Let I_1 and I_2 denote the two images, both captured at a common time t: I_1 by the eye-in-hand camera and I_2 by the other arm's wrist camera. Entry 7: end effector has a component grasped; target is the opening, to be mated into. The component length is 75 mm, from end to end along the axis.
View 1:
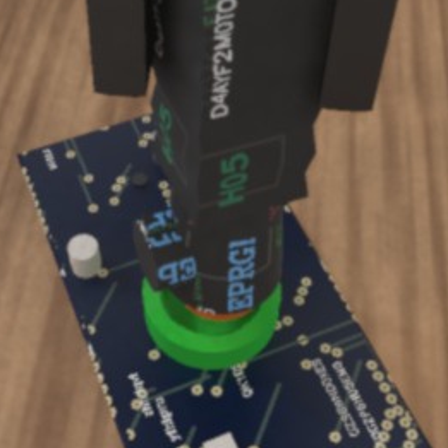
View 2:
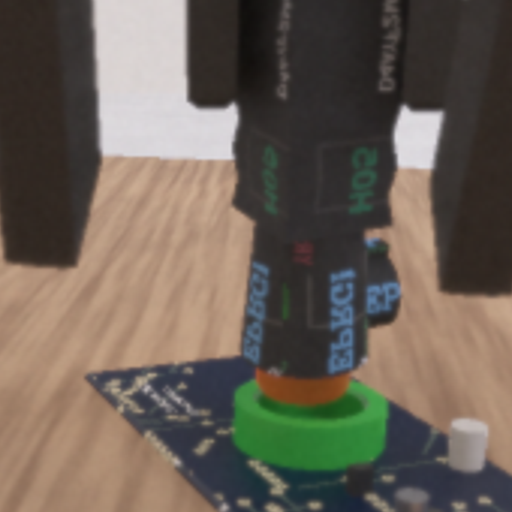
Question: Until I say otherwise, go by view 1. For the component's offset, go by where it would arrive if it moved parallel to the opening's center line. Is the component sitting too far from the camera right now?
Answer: No
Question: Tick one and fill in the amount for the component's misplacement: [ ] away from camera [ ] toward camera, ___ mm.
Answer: Toward camera, 0.9 mm
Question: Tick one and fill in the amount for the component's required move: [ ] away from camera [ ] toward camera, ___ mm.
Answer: Away from camera, 0.9 mm
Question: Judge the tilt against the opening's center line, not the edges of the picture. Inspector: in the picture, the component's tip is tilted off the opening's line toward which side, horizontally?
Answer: Left
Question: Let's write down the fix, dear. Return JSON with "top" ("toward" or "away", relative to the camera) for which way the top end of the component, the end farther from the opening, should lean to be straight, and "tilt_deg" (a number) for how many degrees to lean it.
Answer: {"top": "toward", "tilt_deg": 8}
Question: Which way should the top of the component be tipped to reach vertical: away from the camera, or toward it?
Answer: toward
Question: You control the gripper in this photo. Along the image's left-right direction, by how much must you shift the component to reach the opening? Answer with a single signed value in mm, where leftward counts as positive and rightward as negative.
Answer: +1.5 mm
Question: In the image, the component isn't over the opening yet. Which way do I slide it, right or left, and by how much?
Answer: Left, 1.5 mm
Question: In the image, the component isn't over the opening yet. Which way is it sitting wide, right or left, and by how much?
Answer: Right, 1.5 mm
